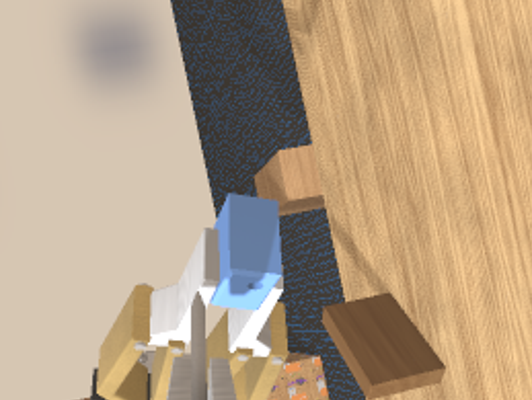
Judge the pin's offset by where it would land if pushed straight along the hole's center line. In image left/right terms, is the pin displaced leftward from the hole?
Yes

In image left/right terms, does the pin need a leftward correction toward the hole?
No

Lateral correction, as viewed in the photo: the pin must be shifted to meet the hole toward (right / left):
Right

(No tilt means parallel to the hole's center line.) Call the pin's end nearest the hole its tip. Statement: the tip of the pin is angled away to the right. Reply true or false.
false

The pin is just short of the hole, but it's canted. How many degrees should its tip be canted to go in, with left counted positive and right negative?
-2°

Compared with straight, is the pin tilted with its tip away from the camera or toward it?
It's tilted with its tip away from the camera.

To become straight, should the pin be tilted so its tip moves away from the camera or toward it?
It should be tilted so its tip moves toward the camera.

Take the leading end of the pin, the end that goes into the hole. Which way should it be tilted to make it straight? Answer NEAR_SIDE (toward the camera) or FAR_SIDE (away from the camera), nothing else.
NEAR_SIDE
